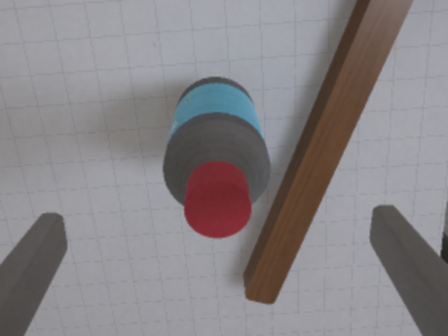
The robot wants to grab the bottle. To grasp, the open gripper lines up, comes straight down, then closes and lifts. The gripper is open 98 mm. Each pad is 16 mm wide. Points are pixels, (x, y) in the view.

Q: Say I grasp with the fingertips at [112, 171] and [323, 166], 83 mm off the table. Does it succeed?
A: Yes.
